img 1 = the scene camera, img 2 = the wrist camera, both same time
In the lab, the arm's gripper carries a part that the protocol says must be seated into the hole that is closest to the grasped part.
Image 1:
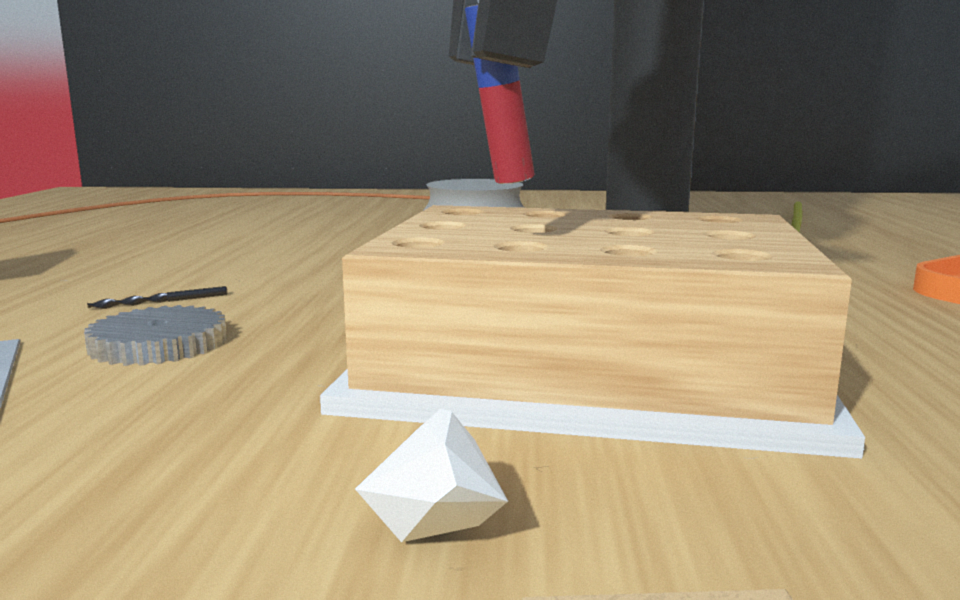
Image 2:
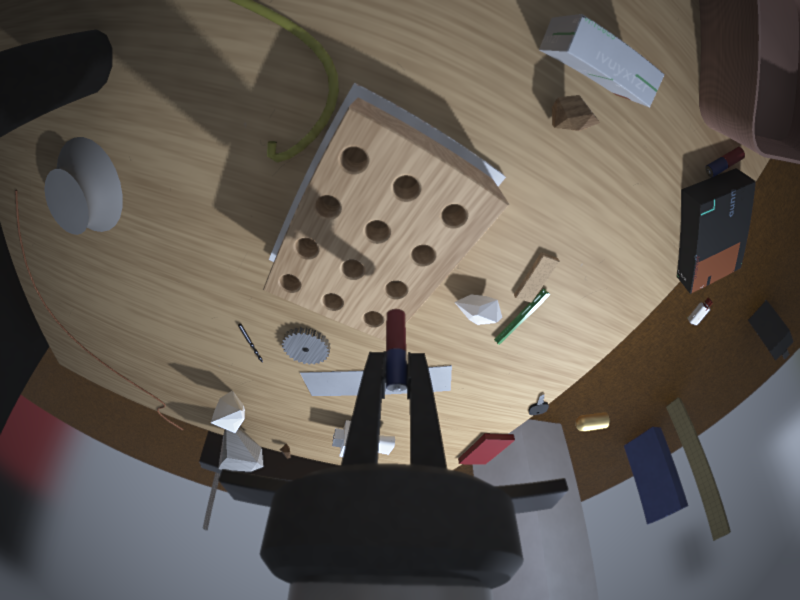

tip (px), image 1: (514,179)
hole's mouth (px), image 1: (520,246)
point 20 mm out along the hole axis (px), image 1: (521,171)
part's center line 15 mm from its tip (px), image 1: (505,122)
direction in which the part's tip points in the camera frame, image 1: [0.18, 0.93, 0.34]
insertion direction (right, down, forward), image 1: [0.00, 0.97, 0.26]
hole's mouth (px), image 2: (396,289)
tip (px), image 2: (395,313)
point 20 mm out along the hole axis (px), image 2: (395,313)
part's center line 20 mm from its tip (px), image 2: (396,345)
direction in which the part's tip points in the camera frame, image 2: [-0.02, -0.80, 0.61]
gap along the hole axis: 18.1 mm
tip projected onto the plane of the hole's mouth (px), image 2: (396,292)
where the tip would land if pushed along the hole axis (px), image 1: (514,246)
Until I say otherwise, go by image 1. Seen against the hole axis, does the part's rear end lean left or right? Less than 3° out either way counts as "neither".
left
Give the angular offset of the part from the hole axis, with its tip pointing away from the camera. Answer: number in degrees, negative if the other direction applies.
5
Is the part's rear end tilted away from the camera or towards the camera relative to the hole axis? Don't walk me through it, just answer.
towards
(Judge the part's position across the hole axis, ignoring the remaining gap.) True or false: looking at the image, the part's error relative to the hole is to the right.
False
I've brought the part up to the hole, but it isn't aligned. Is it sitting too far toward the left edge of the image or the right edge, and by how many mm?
The left edge, 1.8 mm
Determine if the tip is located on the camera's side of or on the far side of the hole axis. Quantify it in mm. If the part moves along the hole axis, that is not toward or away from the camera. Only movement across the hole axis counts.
0.8 mm to the camera's side
